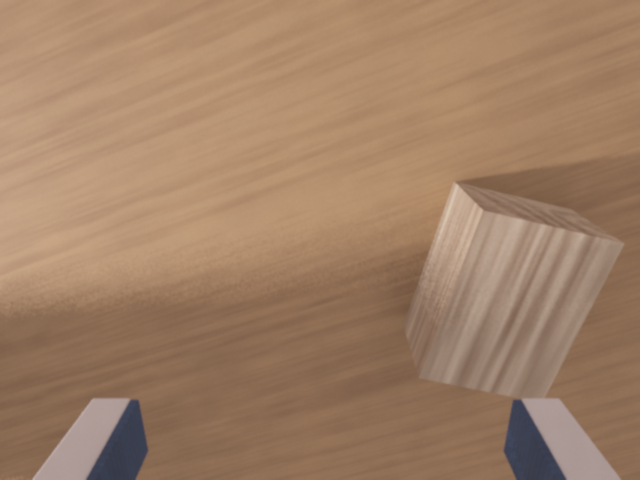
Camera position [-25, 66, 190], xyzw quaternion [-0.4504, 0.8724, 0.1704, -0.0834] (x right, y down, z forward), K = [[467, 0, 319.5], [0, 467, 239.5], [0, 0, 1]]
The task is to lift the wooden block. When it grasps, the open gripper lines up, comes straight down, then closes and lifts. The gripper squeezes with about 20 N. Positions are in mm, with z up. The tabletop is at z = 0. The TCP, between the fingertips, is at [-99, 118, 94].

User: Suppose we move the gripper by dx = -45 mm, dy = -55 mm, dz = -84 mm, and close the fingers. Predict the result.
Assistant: It's held firmly, and lifts cleanly.

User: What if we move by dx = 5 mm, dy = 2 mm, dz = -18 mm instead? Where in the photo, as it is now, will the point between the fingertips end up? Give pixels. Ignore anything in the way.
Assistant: [309, 371]

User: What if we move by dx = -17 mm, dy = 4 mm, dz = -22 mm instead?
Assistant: [344, 413]

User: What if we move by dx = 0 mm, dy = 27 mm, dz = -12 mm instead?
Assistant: [250, 435]

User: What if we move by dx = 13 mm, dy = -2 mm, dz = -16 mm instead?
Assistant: [303, 349]
